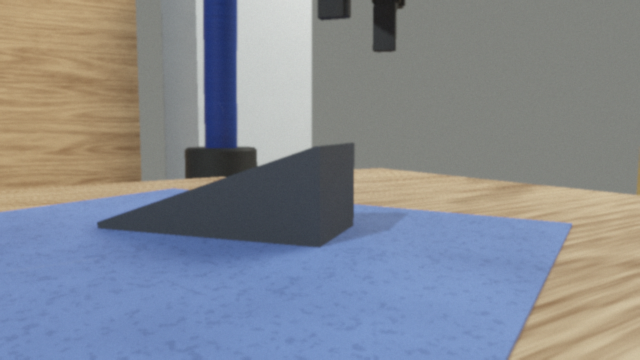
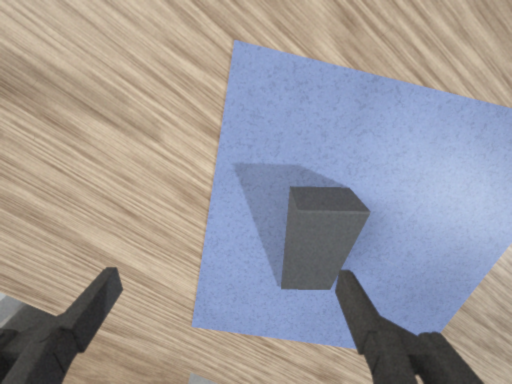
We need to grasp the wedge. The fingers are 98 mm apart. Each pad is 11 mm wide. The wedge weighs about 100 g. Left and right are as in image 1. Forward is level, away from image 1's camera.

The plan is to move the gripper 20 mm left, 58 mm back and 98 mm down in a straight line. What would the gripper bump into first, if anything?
The wedge
